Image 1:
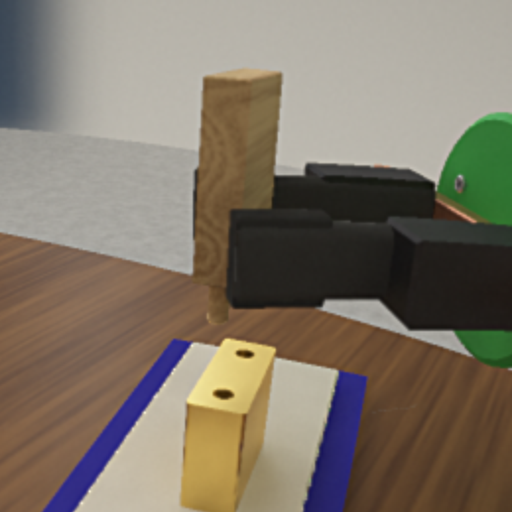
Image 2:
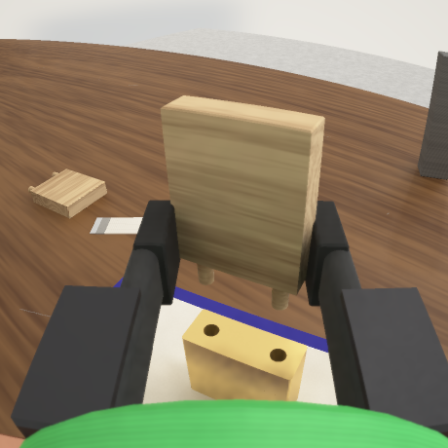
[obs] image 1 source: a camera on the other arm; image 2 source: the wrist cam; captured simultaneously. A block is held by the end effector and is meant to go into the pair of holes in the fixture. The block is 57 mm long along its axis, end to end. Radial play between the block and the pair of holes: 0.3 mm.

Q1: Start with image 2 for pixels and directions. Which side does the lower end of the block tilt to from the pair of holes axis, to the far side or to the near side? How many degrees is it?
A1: 0 degrees

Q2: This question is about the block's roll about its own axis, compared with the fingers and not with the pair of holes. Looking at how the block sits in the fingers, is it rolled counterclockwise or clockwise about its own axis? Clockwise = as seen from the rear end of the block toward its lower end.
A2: Clockwise

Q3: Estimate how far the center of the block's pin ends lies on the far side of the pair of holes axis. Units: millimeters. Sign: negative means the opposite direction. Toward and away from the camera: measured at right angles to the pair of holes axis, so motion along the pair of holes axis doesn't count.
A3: +3.2

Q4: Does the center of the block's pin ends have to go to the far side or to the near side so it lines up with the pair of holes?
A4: Near side
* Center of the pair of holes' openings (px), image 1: x=234, y=372
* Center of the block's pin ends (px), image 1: x=229, y=303
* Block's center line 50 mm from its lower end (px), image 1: x=245, y=102
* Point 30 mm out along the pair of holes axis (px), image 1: x=245, y=265
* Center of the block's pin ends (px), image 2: x=241, y=293
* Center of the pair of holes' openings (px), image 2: x=243, y=342
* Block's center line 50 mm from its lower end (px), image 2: x=240, y=137
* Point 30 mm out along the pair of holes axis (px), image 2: x=243, y=276
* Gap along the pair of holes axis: 20.1 mm
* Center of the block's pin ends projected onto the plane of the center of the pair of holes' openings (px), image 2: x=242, y=335
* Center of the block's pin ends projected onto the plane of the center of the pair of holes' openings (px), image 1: x=223, y=373

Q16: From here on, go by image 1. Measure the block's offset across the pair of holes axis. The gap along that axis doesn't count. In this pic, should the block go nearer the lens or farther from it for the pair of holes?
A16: Farther
